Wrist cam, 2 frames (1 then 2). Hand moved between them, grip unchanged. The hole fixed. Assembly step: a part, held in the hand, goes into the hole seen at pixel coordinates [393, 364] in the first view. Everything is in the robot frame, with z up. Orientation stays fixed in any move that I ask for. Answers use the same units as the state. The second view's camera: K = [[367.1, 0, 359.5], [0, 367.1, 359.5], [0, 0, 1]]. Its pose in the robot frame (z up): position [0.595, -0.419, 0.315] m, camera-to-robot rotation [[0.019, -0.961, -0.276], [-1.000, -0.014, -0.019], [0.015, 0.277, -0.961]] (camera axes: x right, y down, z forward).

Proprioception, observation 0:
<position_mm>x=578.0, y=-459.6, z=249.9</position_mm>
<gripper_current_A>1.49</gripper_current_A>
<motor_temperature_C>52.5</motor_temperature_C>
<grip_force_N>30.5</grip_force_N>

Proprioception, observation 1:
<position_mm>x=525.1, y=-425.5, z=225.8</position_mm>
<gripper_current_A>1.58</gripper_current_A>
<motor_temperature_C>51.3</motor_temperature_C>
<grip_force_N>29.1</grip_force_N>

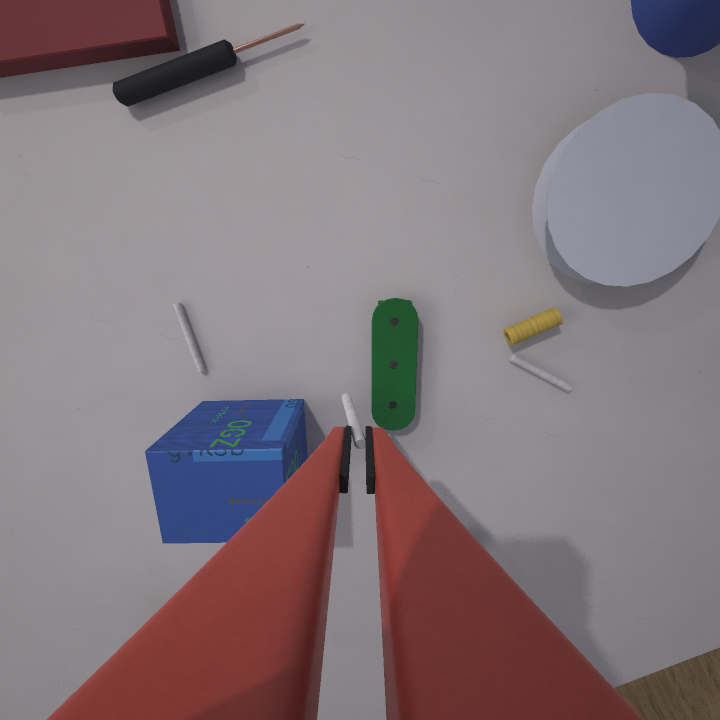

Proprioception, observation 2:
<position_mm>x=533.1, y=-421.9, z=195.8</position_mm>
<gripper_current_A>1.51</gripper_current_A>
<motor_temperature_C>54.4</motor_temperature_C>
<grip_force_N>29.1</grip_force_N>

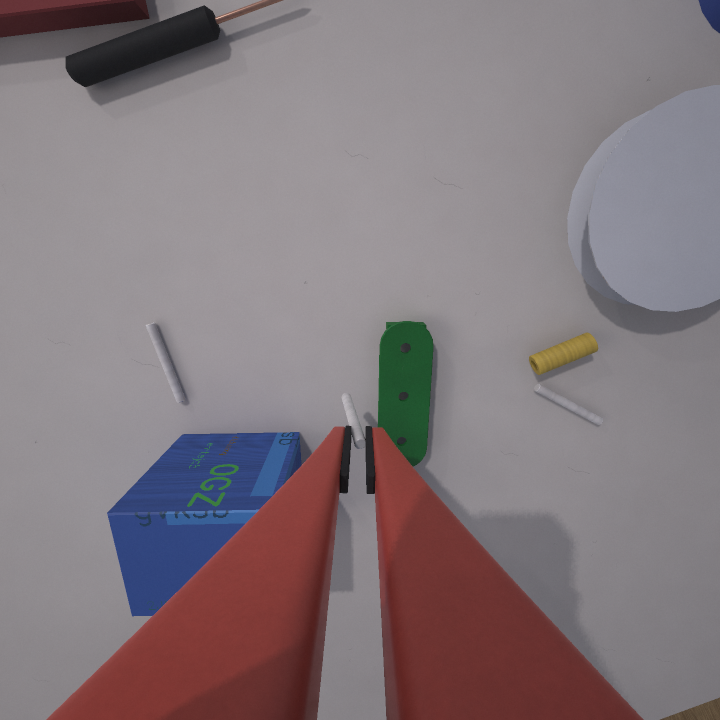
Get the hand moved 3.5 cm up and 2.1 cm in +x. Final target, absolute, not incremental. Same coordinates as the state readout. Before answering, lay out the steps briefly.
Now at x=533.1, y=-421.9, z=195.8
Move by x=21.0, y=0.0, z=35.0
x: 533.1 + 21.0 = 554.1
y: -421.9 + 0.0 = -421.9
z: 195.8 + 35.0 = 230.8
So: x=554.1, y=-421.9, z=230.8

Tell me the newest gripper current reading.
1.51 A
